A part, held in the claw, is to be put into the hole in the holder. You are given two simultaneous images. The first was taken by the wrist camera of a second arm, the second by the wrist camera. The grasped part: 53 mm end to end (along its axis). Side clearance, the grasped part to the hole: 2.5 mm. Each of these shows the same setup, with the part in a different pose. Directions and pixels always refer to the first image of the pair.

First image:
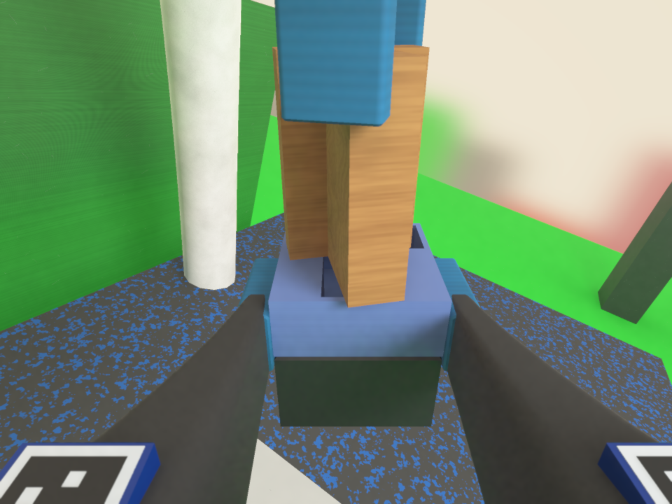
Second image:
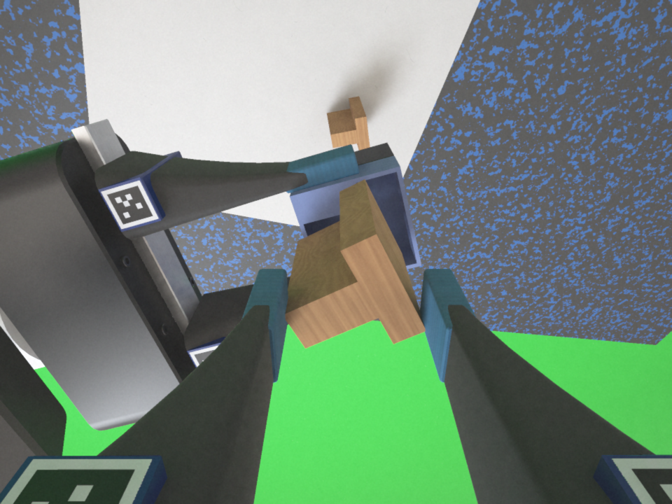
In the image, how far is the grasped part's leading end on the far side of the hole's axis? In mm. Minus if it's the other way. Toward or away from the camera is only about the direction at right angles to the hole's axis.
-6
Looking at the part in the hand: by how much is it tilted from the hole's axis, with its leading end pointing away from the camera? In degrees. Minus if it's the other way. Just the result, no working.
0
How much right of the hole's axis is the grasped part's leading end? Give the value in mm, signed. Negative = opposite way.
+1
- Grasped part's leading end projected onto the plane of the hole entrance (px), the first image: (357, 266)
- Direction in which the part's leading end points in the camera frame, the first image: [0.00, 0.87, 0.49]
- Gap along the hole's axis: 0 mm

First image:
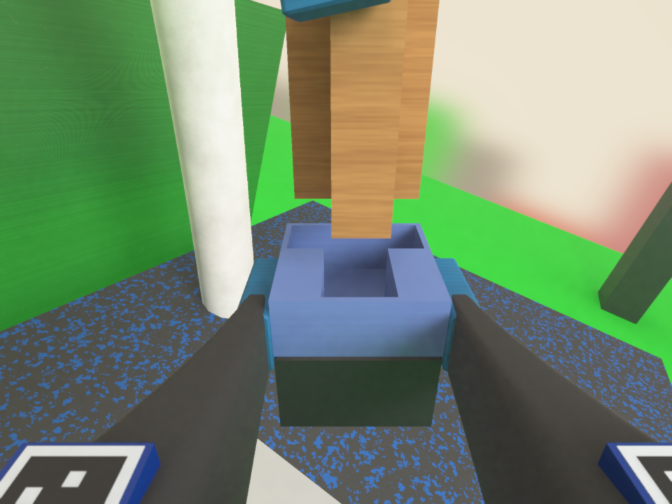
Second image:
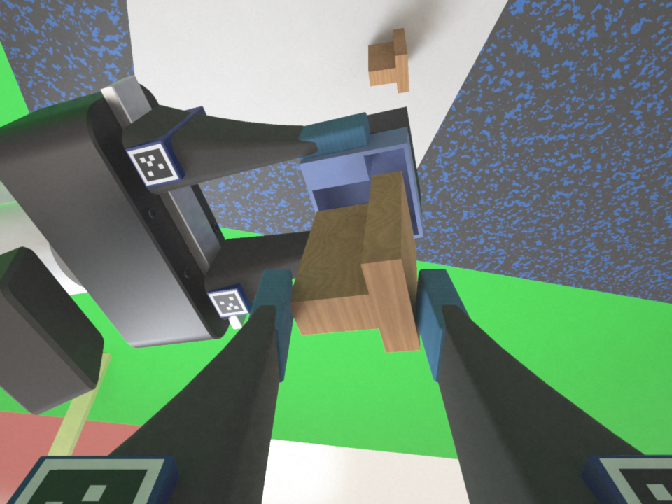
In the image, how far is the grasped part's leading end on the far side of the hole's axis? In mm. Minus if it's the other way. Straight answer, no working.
+1
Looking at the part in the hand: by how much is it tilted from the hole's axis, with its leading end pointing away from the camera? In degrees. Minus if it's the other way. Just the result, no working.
0
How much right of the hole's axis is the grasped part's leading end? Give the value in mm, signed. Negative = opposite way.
0
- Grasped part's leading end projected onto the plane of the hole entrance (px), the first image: (356, 253)
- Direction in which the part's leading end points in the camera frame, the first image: [0.00, 0.87, 0.49]
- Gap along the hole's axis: 14 mm

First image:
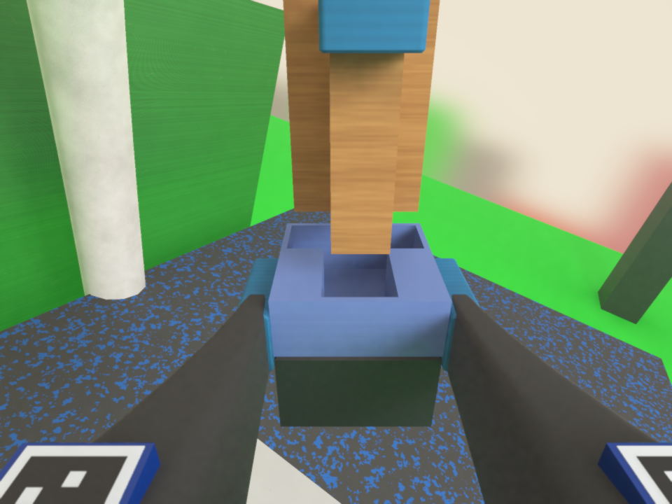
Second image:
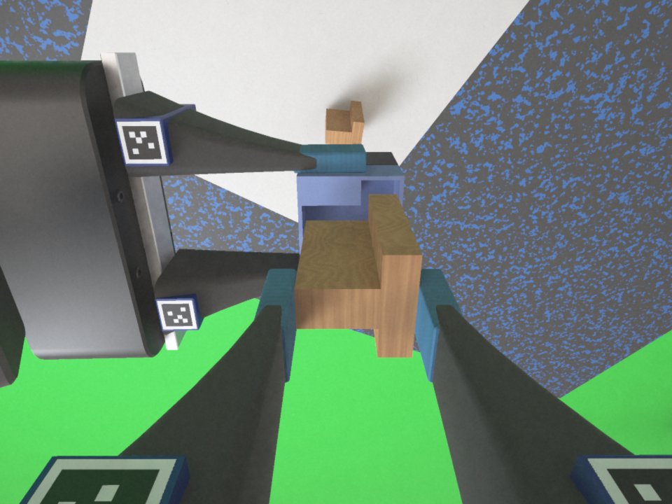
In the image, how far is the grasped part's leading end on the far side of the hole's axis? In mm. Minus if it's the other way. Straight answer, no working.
0
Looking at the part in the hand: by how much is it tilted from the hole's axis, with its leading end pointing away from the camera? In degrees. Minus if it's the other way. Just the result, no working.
0
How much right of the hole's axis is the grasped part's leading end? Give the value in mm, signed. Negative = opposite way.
0
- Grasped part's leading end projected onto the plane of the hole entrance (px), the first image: (356, 256)
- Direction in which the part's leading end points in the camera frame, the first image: [0.00, 0.87, 0.49]
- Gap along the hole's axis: 11 mm
